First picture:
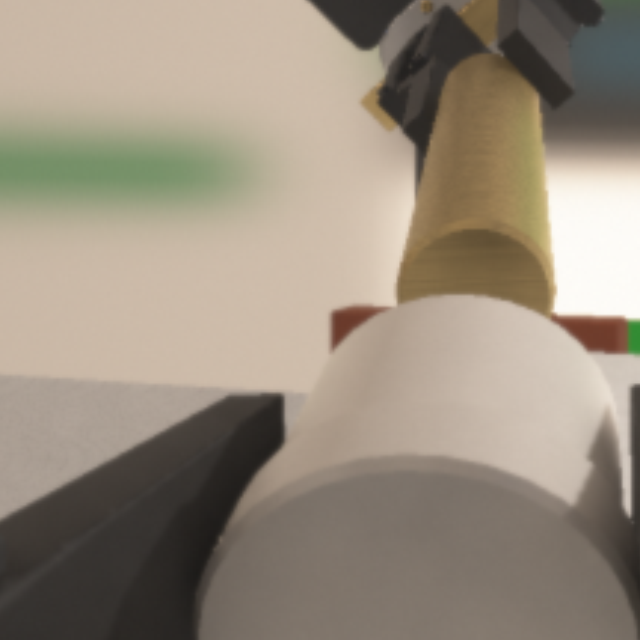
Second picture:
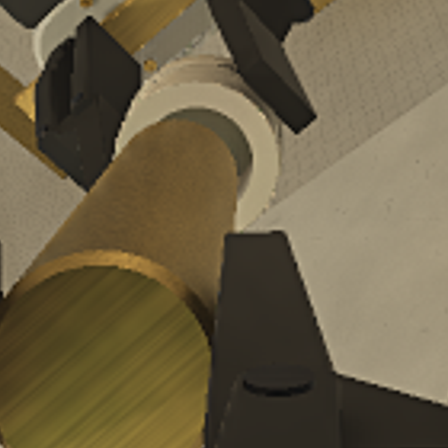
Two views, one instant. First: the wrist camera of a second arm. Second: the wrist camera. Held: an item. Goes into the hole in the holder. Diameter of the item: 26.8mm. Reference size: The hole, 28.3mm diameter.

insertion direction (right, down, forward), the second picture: [0.03, -0.08, 1.00]
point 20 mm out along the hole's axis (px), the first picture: (478, 362)
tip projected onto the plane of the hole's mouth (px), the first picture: (451, 405)
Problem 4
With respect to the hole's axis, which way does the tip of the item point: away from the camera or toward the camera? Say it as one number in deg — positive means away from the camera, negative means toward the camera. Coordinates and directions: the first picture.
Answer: 1
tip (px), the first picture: (476, 296)
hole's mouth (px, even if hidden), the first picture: (464, 435)
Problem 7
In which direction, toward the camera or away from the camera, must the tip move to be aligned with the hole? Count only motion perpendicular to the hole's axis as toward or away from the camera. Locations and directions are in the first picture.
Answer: away
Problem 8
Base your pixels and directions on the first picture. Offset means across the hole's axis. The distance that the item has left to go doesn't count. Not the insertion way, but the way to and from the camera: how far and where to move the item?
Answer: 4.1 mm farther from the camera
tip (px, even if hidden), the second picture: (176, 179)
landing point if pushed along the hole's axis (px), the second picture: (188, 145)
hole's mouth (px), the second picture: (196, 163)
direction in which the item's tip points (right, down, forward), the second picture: [0.01, -0.01, 1.00]
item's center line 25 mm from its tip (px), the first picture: (480, 235)
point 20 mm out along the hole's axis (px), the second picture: (190, 183)
